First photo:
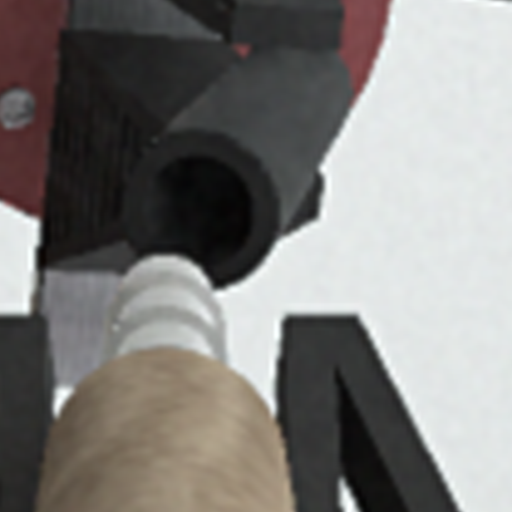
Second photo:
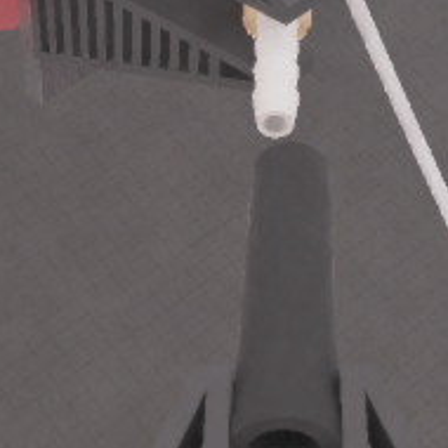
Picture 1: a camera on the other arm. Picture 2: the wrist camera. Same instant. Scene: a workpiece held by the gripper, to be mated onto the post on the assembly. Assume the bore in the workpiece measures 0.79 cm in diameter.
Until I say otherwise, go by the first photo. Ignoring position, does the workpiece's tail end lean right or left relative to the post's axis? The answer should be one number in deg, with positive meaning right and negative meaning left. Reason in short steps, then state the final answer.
Leading end at [198, 211]
30 mm back along its center line: [261, 131]
If it were straight, that would be at [192, 118]
The difference has a component of 68.3 px right
At about 11.77 px/mm, that's 68.3 / 11.77 = 5.8 mm
Its tail end leans asin(5.8 / 30) = 11° that way, so its leading end points left
So: 11
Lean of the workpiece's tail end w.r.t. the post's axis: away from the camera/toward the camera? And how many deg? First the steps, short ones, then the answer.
Leading end at [198, 211]
30 mm back along its center line: [261, 131]
If it were straight, that would be at [192, 118]
The difference has a component of 14.0 px away from the camera
At about 11.64 px/mm, that's 14.0 / 11.64 = 1.2 mm
Its tail end leans asin(1.2 / 30) = 2° that way, so its leading end points toward the camera
So: 2 deg away
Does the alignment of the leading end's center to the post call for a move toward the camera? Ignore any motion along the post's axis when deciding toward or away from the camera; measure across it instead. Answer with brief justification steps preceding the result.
The first photo: leading end at [198, 211], post at [164, 300]
The second photo: leading end at [291, 173], post at [275, 124]
Let g be the gap along the axis, d the offset away from the first photo's camera, and s the offset to the right in the first photo
s ≈ 2.5 mm
In the first photo it looks 6.0 mm out along the axis: 0.3 g - 0.95 d + 0.03 s = 6.0
In the second photo it looks 7.2 mm out along the axis: 0.69 g - 0.08 d - 0.72 s = 7.2
Solving: g = 12.8 mm, d = -2.2 mm
So: no
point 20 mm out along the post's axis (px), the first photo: [164, 216]
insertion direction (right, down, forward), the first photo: [0.00, 0.05, -1.00]
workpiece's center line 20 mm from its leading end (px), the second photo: [289, 263]
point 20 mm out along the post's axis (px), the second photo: [273, 221]
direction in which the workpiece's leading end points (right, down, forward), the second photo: [0.02, -0.53, 0.85]
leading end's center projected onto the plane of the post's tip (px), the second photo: [291, 114]
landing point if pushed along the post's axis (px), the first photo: [202, 264]
